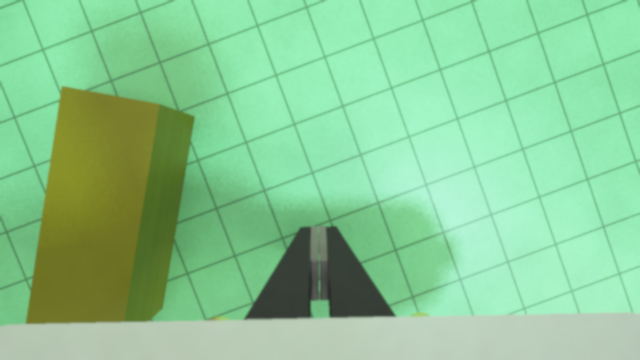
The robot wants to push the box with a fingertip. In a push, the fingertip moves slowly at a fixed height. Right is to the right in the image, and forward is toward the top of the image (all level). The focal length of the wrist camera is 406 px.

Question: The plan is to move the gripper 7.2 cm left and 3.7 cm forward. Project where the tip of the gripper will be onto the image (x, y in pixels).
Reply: (88, 126)

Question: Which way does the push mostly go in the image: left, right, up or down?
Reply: left

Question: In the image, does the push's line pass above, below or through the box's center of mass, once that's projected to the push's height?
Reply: Above it

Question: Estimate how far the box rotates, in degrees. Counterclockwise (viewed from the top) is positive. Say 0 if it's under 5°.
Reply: 27

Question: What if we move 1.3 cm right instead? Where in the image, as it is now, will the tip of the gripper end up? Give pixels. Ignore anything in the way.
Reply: (359, 243)
